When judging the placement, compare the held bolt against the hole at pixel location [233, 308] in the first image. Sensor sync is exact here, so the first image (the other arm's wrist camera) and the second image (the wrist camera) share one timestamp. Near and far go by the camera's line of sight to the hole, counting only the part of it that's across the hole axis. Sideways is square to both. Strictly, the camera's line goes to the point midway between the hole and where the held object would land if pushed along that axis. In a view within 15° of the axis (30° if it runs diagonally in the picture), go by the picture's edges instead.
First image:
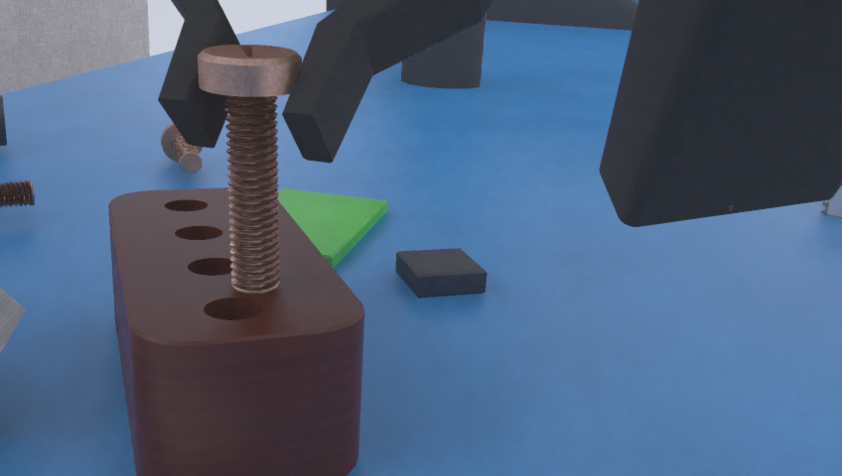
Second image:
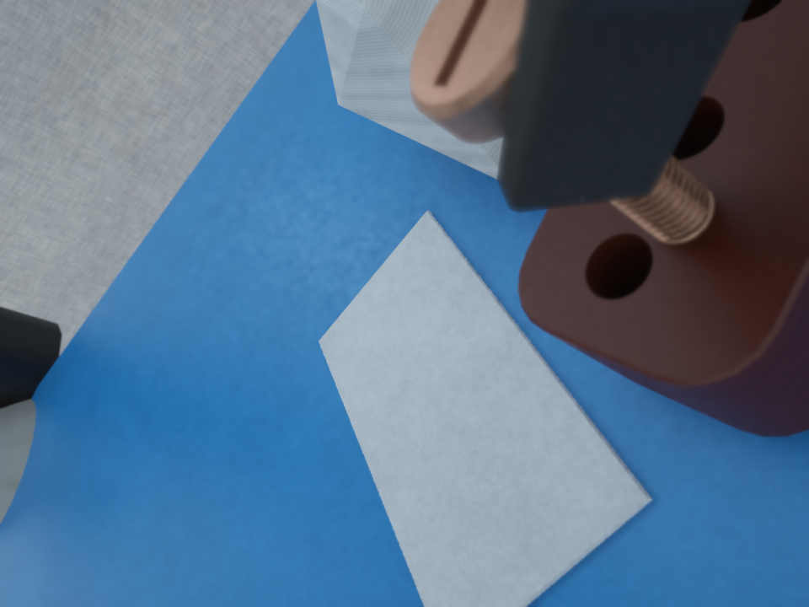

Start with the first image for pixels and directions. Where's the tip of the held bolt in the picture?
[255, 285]

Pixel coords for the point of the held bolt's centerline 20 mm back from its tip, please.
[253, 168]

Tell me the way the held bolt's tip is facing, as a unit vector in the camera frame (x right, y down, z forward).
[-0.05, 0.93, 0.36]

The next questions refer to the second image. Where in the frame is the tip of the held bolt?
[681, 214]

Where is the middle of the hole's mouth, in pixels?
[617, 266]

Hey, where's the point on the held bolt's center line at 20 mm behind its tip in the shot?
[588, 133]

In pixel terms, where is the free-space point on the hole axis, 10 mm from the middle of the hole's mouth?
[575, 233]

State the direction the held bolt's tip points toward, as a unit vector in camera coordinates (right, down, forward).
[0.73, 0.31, 0.61]

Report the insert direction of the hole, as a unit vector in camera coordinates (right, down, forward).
[0.69, 0.34, 0.63]

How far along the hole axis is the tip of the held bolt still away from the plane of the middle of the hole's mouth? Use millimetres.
0 mm

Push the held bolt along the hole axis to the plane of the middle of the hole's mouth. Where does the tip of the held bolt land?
[682, 215]

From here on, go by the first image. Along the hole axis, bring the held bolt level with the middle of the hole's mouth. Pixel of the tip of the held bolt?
[255, 287]

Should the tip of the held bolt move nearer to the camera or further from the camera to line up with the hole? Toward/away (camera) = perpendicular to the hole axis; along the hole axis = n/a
nearer

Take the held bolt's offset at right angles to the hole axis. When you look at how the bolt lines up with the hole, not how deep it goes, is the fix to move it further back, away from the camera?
No

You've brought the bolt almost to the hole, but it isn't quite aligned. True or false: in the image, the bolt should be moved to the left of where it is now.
True

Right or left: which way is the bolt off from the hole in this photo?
It's off to the right.

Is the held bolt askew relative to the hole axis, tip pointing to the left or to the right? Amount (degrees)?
right, 1°

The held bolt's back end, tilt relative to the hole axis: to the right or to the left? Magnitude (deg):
left, 1°

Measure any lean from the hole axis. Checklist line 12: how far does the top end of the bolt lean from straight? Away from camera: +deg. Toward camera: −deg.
-3°

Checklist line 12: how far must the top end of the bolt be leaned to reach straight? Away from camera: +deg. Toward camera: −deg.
3°

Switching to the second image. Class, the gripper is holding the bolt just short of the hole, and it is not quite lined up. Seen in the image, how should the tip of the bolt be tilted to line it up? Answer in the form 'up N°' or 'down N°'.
down 3°

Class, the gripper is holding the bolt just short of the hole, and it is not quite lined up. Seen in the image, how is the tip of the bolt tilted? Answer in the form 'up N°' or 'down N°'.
up 3°

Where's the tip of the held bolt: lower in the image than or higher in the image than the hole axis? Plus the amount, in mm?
higher, 9 mm

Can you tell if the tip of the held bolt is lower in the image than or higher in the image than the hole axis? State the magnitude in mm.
higher, 9 mm
